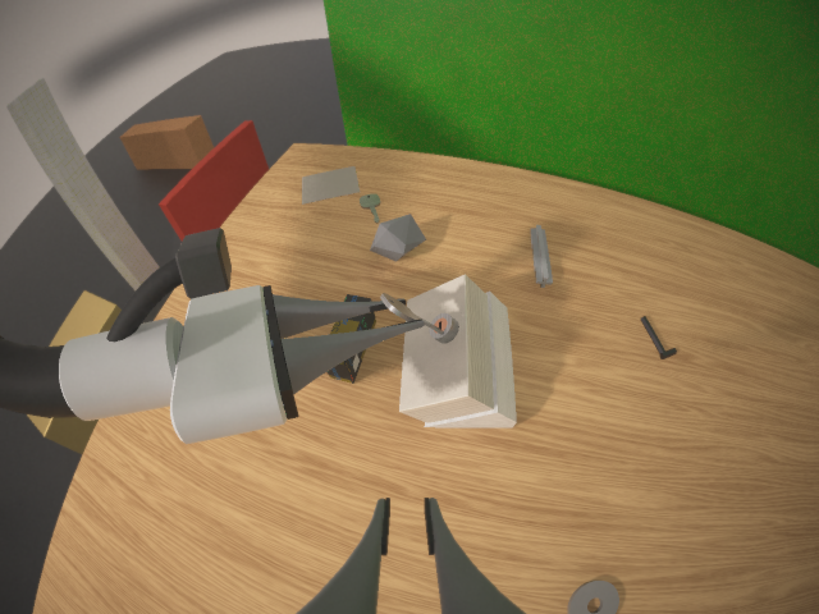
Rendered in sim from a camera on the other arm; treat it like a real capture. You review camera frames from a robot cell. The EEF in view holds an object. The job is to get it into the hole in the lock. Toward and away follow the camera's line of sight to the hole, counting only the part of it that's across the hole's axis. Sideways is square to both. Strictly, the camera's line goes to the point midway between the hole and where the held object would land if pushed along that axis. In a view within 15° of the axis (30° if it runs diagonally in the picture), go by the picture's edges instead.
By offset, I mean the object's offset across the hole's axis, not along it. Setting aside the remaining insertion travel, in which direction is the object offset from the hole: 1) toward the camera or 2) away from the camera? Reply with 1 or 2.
1

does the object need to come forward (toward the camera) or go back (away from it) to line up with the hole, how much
back, 7 mm

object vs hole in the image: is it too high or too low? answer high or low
low

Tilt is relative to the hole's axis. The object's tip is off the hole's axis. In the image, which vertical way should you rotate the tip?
Down
